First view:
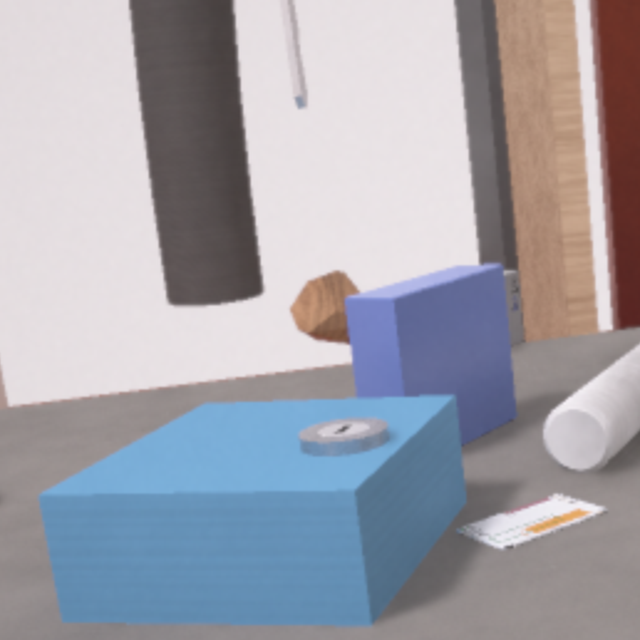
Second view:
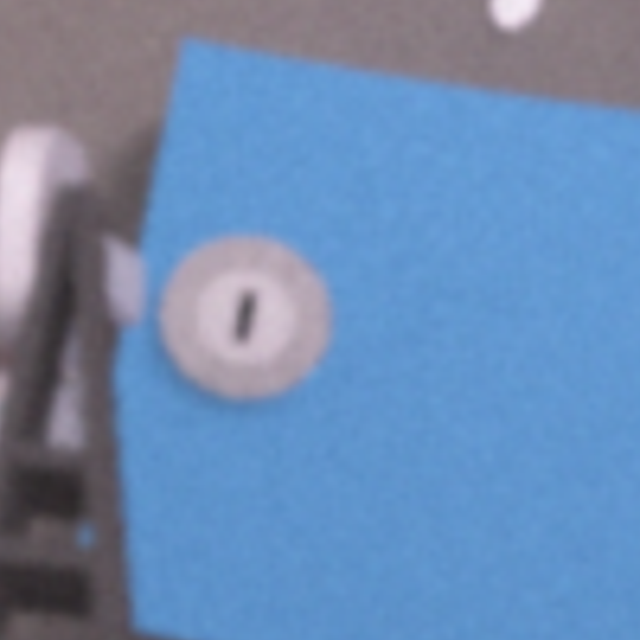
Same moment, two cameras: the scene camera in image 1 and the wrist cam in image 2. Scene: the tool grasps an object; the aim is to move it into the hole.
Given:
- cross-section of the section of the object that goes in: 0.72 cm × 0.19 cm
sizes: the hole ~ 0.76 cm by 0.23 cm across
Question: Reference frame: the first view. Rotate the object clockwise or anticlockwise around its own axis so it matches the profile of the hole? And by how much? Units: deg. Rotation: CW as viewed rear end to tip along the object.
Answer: Unclear from this view: probably between 28.0 degrees clockwise and 1.0 degrees anticlockwise. I'd look again from closer, or from another side.

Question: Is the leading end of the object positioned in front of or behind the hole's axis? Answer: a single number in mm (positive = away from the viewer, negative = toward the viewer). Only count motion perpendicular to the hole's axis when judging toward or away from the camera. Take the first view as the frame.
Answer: 0

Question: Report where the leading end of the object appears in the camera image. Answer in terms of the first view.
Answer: [302, 108]

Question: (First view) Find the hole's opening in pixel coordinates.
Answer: [343, 429]

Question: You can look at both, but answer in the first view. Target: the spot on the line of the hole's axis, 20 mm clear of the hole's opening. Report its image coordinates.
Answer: [334, 354]

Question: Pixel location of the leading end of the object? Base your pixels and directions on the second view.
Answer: [134, 293]

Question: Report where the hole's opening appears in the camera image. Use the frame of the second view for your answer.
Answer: [245, 316]

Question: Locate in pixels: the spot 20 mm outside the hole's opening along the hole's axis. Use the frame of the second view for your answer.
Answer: [224, 312]

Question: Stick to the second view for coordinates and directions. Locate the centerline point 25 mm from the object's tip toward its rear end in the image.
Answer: [83, 273]

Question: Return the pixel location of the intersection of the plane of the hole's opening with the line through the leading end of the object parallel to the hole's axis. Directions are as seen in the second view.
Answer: [245, 316]

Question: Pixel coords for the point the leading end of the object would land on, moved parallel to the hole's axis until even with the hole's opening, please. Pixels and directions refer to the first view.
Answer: [343, 429]

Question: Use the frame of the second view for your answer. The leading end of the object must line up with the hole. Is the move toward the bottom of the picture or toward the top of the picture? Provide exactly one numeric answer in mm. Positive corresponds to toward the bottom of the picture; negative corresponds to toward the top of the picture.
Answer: 0
